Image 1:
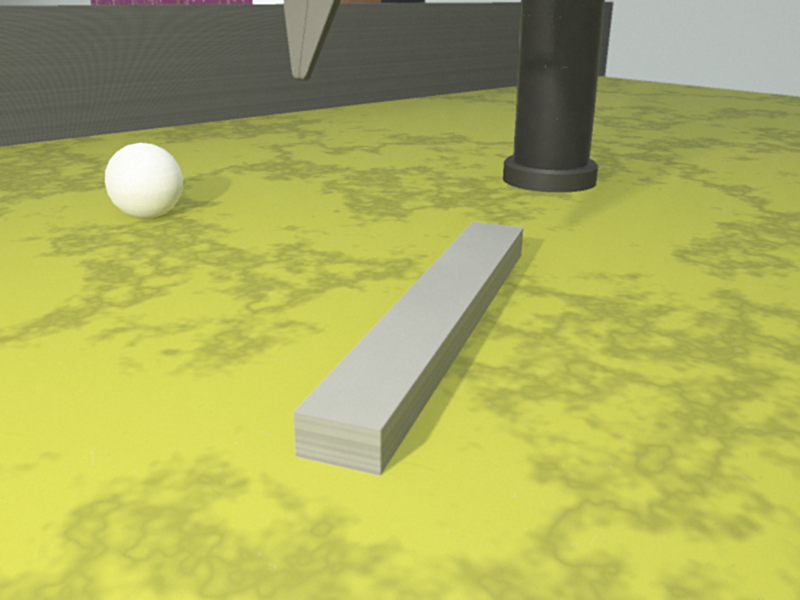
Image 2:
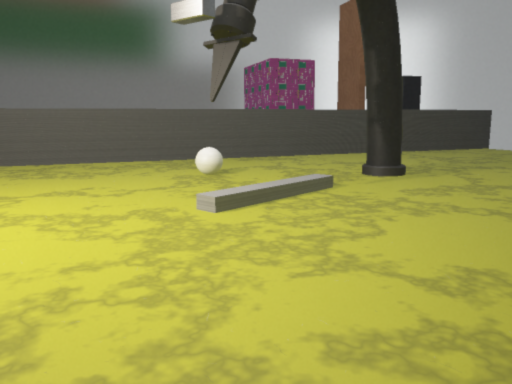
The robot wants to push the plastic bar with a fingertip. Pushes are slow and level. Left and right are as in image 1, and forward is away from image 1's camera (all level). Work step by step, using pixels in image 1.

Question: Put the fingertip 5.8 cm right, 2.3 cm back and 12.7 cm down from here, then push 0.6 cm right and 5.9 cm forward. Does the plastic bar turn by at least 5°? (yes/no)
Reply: Center of mass: [440, 311]
Path: [446, 401] to [451, 340]
Looking along the push, its line passes 0.8 cm right of the center of mass.
The fingertip meets that side 76° from head-on, so it slides along it, and the force ends up near the center of mass.
Answer: no
